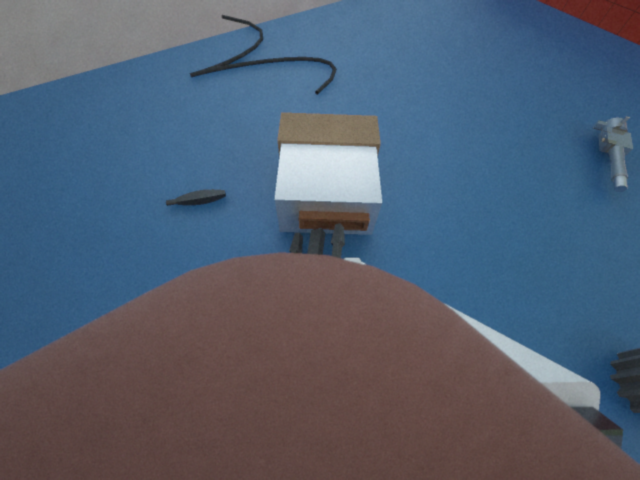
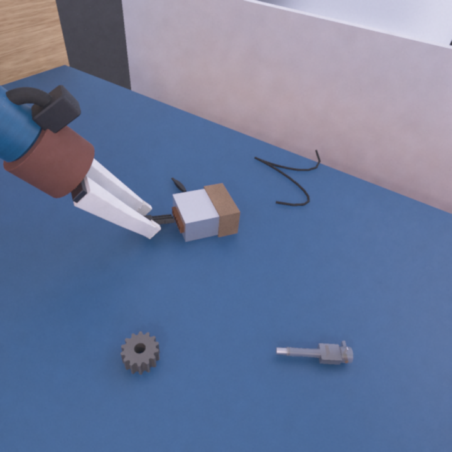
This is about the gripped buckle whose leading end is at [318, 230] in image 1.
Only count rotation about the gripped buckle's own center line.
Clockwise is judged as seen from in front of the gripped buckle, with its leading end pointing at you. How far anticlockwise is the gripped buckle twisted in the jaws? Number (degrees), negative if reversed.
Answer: -27

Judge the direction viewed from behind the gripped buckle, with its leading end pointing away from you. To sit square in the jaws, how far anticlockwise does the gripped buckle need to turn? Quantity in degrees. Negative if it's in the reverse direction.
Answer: -27
